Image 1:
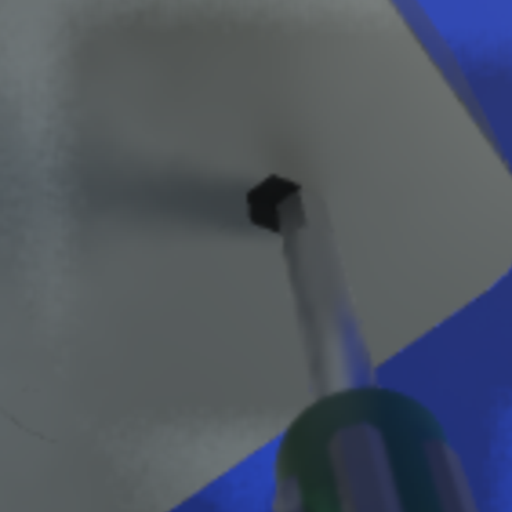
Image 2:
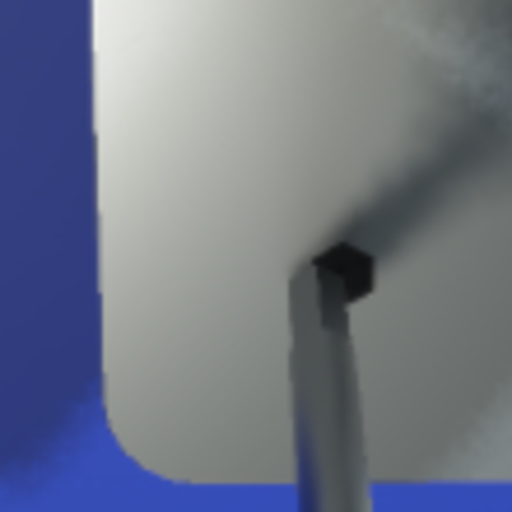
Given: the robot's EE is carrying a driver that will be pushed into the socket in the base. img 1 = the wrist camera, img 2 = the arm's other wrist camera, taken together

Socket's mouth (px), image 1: (276, 204)
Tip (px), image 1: (301, 215)
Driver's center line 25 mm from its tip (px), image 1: (327, 320)
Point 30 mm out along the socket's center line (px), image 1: (311, 349)
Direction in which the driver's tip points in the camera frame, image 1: [-0.11, -0.56, 0.82]
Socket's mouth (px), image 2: (343, 274)
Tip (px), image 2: (316, 291)
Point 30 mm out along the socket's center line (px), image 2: (344, 495)
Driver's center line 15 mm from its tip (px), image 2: (325, 396)
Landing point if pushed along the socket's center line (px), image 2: (316, 289)
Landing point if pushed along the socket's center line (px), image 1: (301, 213)
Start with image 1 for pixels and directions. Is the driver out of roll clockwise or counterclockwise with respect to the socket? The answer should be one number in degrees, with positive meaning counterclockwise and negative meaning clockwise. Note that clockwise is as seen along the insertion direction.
0.0
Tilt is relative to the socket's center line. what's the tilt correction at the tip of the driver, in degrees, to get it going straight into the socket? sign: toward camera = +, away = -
+3.3°
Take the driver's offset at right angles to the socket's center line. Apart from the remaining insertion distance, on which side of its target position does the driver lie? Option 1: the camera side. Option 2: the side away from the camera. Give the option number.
2
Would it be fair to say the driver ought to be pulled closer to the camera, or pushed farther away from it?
pulled
